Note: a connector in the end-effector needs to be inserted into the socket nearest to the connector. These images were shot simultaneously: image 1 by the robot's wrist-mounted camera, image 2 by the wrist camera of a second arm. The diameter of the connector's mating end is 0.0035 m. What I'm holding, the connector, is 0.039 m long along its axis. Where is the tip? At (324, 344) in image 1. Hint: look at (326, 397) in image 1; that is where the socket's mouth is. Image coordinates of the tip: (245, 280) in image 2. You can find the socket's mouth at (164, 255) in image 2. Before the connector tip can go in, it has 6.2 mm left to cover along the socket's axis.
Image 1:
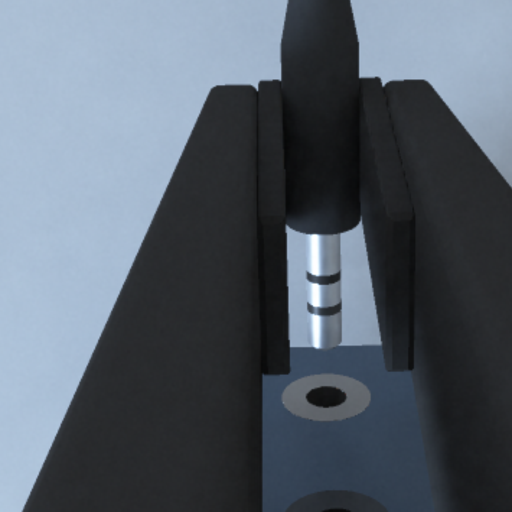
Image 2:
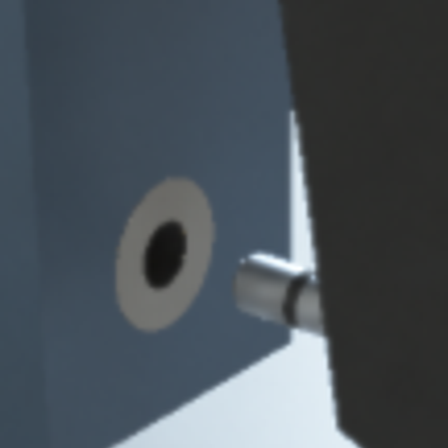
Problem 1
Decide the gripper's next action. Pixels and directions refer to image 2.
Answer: It's lined up and straight, so push it straight in.
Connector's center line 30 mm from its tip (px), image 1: (320, 66)
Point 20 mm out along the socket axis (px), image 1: (323, 221)
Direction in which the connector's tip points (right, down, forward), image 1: [0.03, 0.94, 0.33]
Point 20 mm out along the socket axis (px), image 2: (432, 342)
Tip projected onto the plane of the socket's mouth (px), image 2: (165, 254)
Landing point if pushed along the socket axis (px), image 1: (325, 397)
